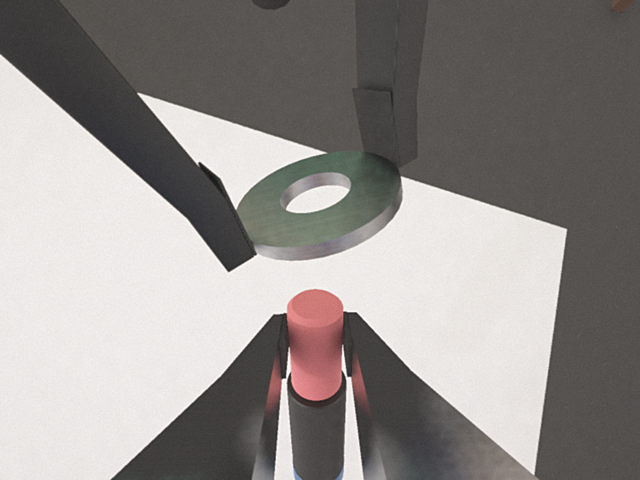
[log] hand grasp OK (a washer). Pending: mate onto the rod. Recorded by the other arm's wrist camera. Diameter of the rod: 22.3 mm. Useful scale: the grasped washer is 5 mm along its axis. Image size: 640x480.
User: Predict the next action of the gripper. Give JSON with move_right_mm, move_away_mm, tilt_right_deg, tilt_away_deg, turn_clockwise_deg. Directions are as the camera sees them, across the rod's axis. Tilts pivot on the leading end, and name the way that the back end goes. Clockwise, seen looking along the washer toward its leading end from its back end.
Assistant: {"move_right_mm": -2.1, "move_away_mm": 2.1, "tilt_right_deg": 14, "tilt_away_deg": 9, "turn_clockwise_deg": 0}
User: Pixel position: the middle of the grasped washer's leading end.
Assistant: (319, 204)
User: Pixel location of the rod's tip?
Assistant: (314, 303)
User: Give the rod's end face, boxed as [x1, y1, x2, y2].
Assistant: [291, 289, 338, 319]
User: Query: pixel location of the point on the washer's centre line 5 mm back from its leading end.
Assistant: (315, 191)
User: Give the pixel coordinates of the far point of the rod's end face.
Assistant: (314, 288)
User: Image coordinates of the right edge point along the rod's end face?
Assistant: (338, 302)
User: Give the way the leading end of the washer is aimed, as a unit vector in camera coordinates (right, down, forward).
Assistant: [0.25, 0.77, 0.58]
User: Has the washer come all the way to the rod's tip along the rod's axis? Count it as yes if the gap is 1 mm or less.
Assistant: no
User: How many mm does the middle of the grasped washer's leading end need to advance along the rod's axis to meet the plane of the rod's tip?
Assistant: 43 mm
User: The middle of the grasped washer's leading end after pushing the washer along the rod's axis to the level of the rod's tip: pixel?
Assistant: (320, 306)
